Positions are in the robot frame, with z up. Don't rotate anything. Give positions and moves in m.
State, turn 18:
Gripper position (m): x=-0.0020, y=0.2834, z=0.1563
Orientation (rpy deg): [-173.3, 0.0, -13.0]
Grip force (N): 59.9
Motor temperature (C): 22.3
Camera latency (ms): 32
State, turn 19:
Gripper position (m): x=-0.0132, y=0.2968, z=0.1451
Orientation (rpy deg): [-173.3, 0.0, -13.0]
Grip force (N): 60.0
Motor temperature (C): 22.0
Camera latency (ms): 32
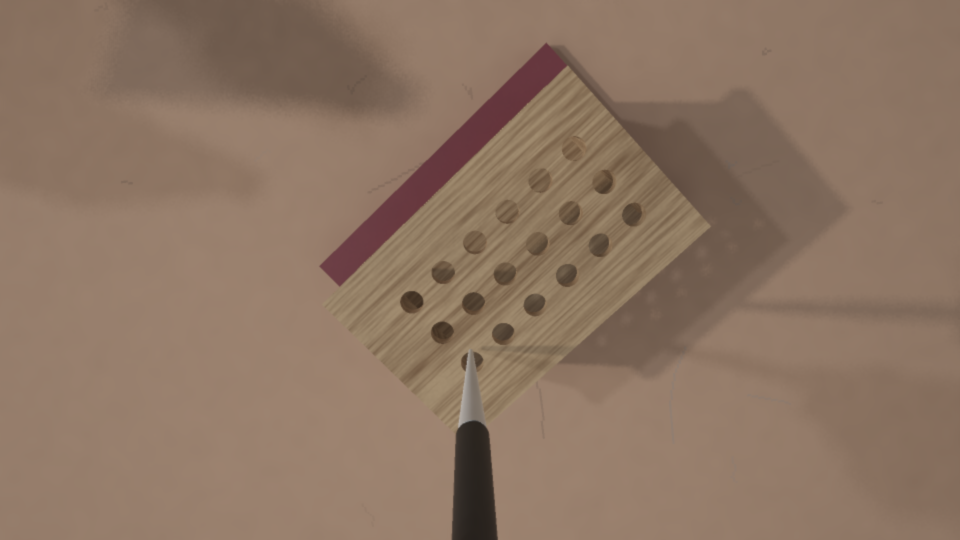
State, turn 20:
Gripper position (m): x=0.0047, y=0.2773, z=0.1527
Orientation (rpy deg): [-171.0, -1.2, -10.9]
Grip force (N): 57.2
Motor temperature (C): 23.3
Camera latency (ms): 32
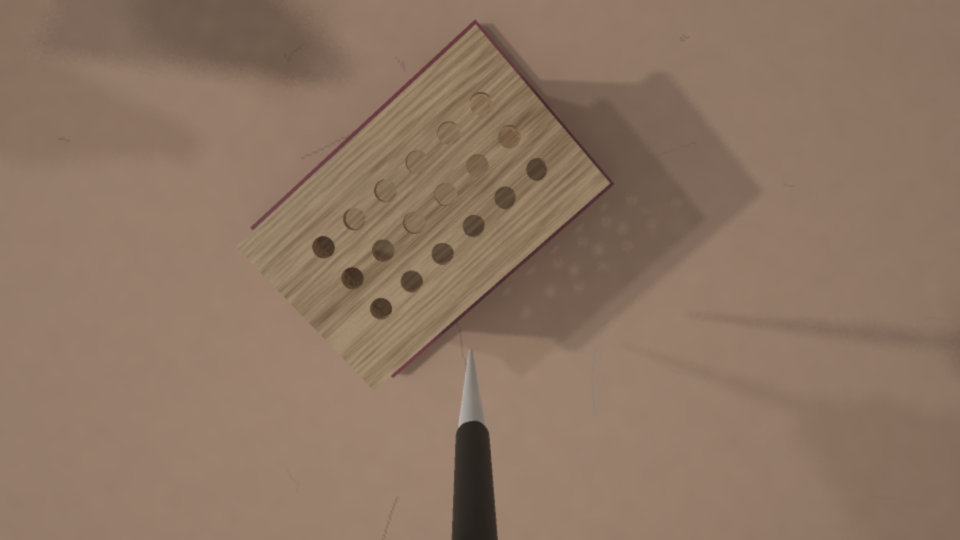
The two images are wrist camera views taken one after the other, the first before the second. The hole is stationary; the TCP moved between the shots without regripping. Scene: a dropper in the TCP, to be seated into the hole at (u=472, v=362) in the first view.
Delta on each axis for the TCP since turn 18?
x=0.0067, y=-0.0061, z=-0.0036

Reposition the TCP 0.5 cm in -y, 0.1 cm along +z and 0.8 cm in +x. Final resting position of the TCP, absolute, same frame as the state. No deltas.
x=0.0127, y=0.2723, z=0.1537
